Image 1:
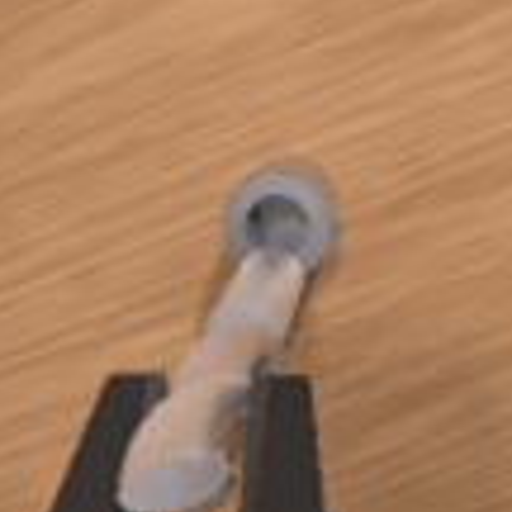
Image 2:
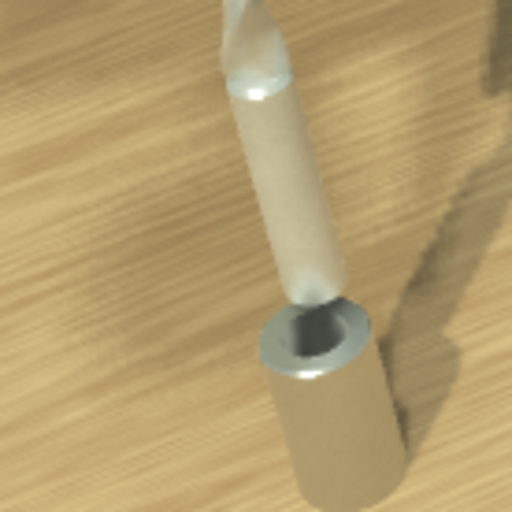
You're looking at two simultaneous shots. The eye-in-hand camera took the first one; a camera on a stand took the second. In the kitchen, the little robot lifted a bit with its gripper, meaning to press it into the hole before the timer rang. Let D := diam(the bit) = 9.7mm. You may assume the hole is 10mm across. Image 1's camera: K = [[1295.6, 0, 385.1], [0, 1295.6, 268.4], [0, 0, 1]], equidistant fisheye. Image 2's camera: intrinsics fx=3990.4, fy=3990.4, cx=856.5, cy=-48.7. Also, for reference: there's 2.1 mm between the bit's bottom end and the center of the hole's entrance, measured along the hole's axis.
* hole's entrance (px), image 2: (313, 333)
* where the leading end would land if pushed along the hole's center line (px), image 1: (272, 275)
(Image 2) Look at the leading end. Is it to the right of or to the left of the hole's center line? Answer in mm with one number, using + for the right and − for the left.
+2.3
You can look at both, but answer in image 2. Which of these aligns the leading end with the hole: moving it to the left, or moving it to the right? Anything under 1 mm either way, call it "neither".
left
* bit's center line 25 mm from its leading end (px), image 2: (282, 162)
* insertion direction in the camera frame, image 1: [0.00, -0.17, 0.98]
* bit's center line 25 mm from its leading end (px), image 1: (255, 311)
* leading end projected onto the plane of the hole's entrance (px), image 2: (320, 298)
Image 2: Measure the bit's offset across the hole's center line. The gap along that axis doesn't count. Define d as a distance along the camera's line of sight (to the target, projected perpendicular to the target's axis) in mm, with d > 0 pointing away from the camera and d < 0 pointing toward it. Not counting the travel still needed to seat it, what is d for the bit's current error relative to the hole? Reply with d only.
7.2
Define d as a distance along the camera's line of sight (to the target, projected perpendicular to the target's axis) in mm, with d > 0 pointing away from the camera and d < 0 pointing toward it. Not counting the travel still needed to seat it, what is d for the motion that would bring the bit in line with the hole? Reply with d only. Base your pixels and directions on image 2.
-7.2
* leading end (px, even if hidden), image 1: (271, 278)
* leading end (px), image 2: (317, 287)
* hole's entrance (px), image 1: (276, 226)
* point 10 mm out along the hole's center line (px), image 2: (300, 284)
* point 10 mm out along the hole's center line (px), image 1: (271, 236)
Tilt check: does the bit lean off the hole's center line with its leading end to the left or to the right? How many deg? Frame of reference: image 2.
0 degrees
